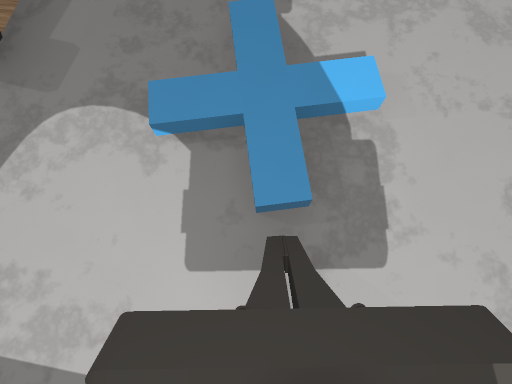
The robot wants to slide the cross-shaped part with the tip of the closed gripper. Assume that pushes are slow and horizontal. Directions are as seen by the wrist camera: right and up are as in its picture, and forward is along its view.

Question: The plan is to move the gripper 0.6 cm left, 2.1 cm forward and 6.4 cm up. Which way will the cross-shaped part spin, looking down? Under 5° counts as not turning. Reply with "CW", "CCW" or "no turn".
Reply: no turn

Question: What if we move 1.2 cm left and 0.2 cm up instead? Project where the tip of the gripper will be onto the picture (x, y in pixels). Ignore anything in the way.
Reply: (258, 239)

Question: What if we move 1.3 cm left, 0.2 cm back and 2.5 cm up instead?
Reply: (255, 194)

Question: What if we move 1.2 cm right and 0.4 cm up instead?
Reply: (305, 235)

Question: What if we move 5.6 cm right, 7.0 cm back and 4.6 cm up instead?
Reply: (495, 125)
